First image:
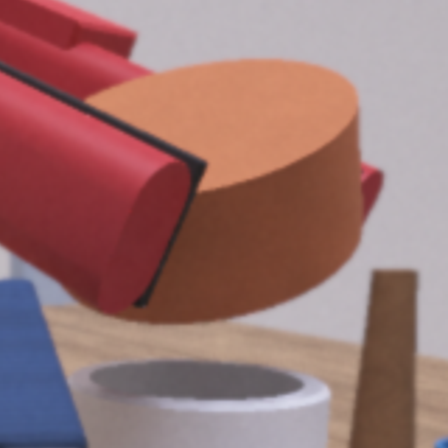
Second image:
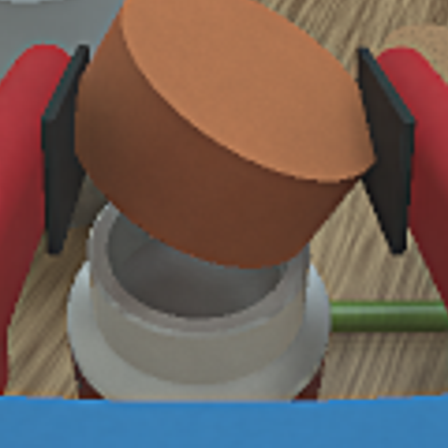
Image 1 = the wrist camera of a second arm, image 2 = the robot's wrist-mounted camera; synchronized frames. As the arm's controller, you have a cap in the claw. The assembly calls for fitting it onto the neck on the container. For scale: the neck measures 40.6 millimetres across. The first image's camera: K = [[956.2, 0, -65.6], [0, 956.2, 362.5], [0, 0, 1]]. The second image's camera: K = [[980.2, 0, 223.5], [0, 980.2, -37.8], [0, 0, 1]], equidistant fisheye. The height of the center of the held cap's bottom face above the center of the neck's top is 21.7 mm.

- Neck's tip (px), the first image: (193, 378)
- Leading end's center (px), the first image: (201, 242)
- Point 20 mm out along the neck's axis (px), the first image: (198, 253)
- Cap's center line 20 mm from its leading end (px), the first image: (185, 123)
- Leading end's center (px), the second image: (195, 160)
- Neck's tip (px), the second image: (198, 245)
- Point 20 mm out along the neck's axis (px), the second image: (199, 168)
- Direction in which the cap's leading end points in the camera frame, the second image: [-0.48, 0.78, 0.40]
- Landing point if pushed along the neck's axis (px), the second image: (195, 244)
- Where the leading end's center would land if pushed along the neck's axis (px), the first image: (196, 378)
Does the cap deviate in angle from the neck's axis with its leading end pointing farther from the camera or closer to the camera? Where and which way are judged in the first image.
Farther
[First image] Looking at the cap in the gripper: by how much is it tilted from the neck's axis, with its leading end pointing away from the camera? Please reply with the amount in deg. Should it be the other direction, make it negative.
27
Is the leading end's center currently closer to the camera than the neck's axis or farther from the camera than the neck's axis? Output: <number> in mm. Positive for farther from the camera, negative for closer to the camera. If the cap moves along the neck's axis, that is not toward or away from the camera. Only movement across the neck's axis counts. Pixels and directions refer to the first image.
1
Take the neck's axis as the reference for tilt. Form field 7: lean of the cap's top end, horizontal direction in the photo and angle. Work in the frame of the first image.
Left, 9°
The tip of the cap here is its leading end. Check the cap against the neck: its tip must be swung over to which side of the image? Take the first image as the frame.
Left
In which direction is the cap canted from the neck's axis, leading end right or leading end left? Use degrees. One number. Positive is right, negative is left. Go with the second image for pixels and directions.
-28
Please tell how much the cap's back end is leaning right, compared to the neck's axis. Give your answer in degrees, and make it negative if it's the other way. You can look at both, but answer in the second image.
28
